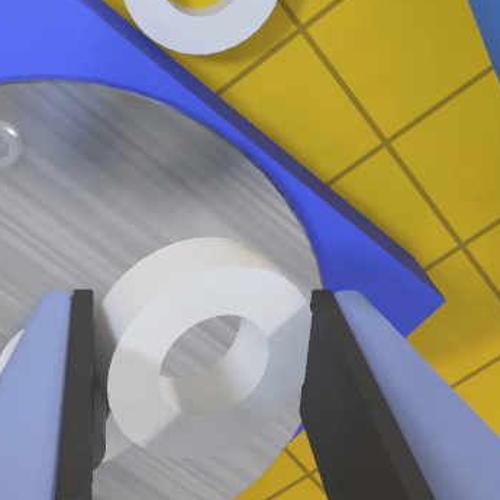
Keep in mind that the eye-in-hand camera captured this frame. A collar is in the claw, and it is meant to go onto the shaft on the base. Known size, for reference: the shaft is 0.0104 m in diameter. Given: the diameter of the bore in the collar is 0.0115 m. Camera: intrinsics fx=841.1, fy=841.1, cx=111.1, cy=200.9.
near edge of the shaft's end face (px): [63, 435]
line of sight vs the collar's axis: 40°
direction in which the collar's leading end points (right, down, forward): [-0.30, -0.40, 0.87]
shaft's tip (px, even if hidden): [64, 457]
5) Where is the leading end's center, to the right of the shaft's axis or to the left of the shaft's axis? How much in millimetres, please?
14.4 mm right
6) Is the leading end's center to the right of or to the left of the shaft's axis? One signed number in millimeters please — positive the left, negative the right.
-14.4
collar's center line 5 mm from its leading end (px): [209, 358]
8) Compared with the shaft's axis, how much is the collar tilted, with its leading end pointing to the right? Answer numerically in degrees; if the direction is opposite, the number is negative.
-18
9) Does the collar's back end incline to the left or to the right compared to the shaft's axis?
right
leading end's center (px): [189, 331]
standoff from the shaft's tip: 11.5 mm
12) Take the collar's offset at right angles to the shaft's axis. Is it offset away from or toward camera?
Toward
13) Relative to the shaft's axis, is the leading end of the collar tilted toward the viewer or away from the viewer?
toward
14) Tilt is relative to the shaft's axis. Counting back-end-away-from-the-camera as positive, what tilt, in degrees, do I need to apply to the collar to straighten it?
-2 degrees
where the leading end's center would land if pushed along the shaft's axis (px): [180, 278]
